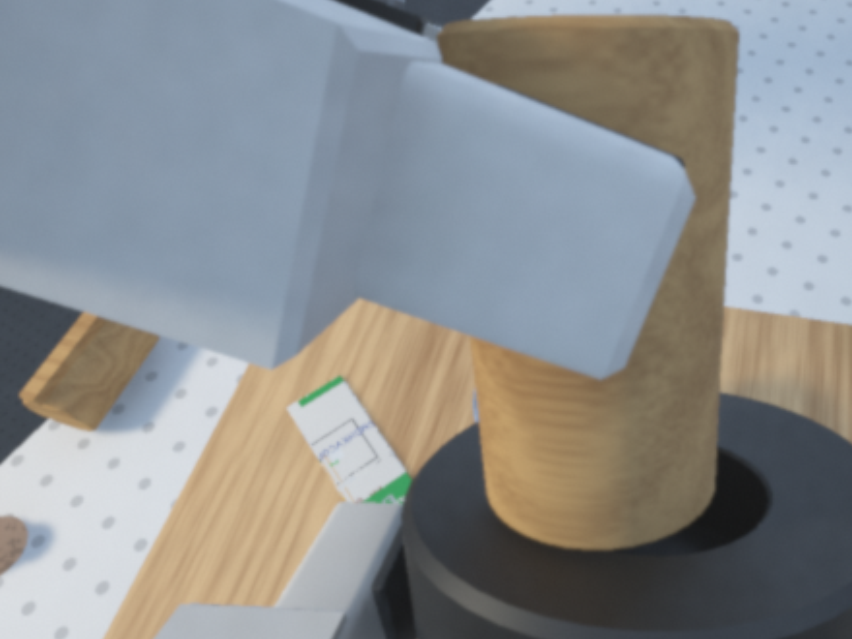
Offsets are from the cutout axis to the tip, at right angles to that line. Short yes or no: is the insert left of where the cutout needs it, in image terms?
Yes
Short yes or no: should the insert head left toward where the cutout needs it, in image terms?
No
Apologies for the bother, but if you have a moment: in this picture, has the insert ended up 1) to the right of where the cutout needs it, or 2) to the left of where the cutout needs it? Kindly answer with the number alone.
2
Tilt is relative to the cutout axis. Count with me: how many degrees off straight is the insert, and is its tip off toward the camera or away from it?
4 degrees, away from the camera.
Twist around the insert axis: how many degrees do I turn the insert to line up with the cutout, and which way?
16°, counterclockwise
